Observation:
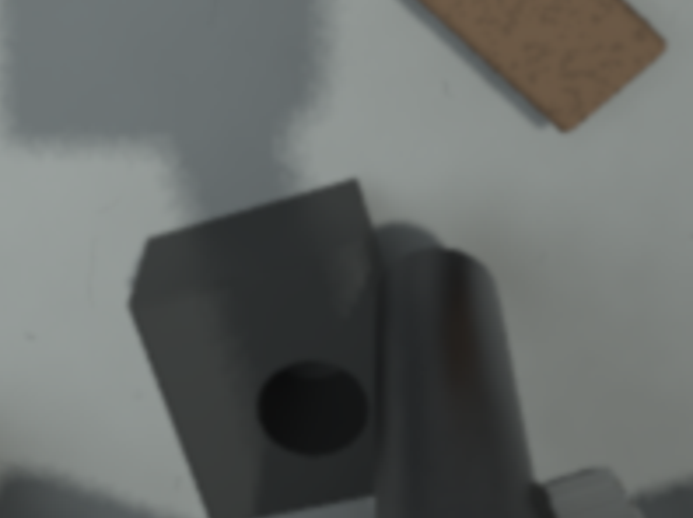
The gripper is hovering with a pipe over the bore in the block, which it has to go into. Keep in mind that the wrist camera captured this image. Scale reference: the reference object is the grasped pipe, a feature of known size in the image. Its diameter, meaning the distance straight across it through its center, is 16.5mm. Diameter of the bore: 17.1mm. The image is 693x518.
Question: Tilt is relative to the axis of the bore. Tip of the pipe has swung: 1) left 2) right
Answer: 2

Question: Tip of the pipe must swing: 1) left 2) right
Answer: 1

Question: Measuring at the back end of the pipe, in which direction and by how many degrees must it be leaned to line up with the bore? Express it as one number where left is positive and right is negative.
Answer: -2°

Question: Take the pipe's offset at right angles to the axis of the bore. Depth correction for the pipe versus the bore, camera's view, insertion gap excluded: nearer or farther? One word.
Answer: farther

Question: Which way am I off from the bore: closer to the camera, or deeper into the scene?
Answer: Closer to the camera.

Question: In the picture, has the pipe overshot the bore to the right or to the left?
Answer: It has overshot to the right.
